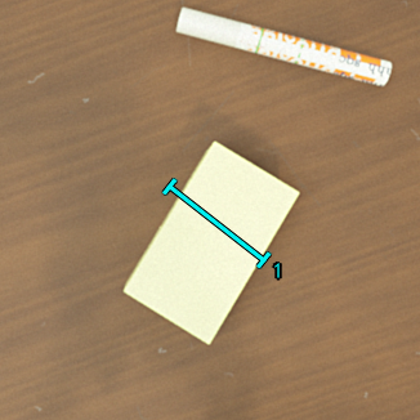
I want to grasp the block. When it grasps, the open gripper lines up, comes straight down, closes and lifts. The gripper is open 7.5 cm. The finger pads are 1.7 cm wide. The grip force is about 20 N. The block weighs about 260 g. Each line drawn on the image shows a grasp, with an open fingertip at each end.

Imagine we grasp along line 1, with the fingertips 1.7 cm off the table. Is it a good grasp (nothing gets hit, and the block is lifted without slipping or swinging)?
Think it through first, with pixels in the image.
Open fingertips: (169, 186) and (263, 260)
Way in: clear.
The fingers overlap it by 3.3 cm from their tips.
Width at the pads: 5.9 cm
Once gripped, the pads press on it about 5° from head-on.
Weight: about 260 g
Center of mass: (207, 240), 1.3 cm horizontally from the middle of where it's gripped
The pads can hold that.
Answer: Yes
